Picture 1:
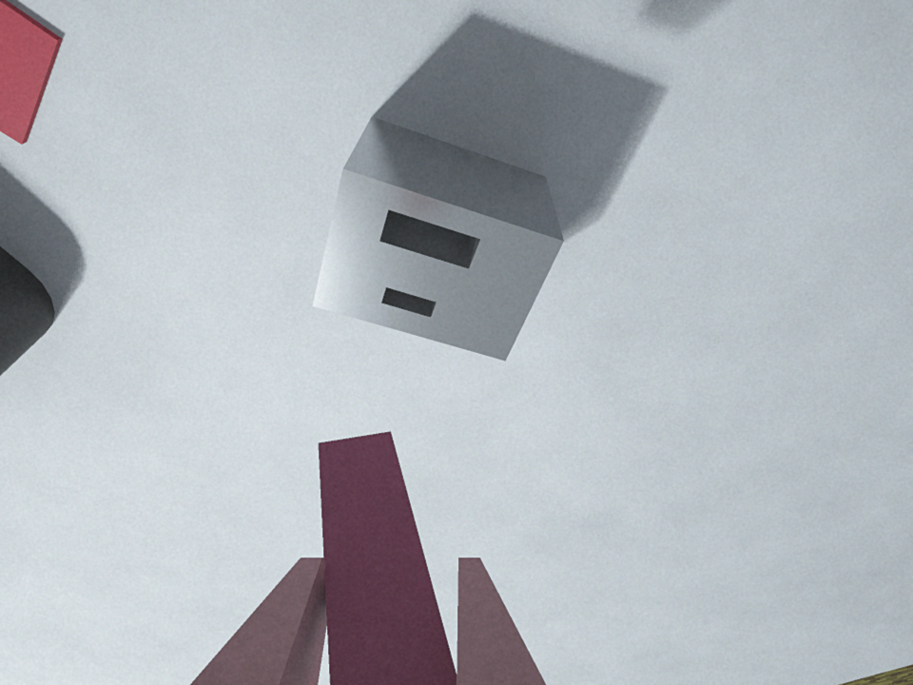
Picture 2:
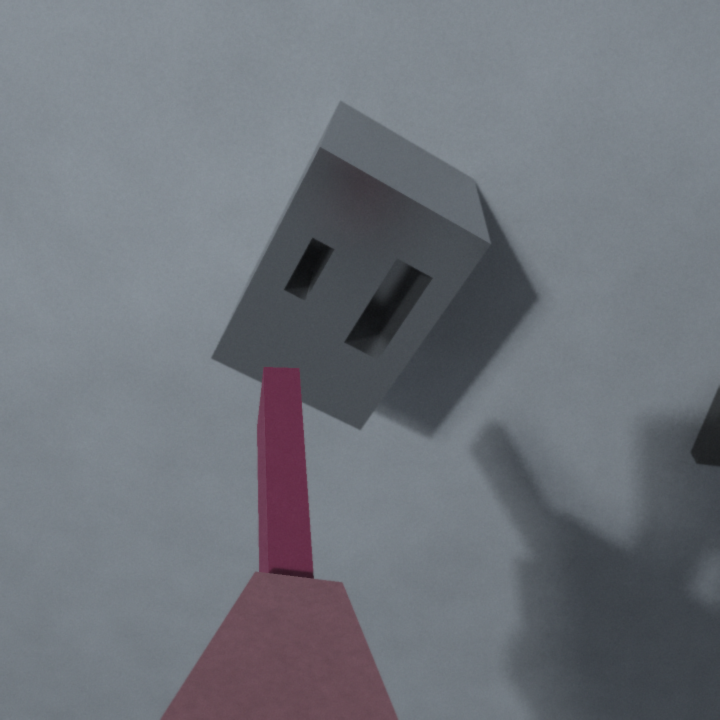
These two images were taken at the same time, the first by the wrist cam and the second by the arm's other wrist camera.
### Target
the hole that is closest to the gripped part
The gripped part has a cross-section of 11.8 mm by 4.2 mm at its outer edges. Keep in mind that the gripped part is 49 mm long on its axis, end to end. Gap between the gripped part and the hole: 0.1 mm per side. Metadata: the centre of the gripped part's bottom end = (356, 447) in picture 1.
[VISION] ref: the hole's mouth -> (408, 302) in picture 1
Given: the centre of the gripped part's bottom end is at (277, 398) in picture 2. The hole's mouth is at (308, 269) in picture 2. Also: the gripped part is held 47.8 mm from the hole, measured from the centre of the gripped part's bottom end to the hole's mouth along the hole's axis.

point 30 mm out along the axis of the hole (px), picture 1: (394, 385)
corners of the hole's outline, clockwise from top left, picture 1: (386, 287), (436, 302), (430, 317), (381, 303)
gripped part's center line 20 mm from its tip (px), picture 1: (369, 528)
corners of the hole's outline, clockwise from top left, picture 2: (312, 237), (334, 249), (305, 300), (283, 289)
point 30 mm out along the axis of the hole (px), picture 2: (283, 351)
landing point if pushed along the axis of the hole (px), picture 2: (320, 251)
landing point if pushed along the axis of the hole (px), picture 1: (390, 296)
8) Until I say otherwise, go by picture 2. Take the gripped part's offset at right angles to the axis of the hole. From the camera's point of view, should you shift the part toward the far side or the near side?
The far side
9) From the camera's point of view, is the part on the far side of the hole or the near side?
The near side
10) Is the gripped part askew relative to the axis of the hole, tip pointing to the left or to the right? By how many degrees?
14° left
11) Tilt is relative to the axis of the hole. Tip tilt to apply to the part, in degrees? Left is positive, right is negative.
-14°
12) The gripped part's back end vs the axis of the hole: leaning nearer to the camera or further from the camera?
further
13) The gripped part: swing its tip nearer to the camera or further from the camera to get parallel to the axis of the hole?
further
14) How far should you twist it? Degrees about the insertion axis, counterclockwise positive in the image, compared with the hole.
-19
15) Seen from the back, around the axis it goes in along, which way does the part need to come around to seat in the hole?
Clockwise
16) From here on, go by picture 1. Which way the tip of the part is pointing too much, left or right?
It points too much to the left.
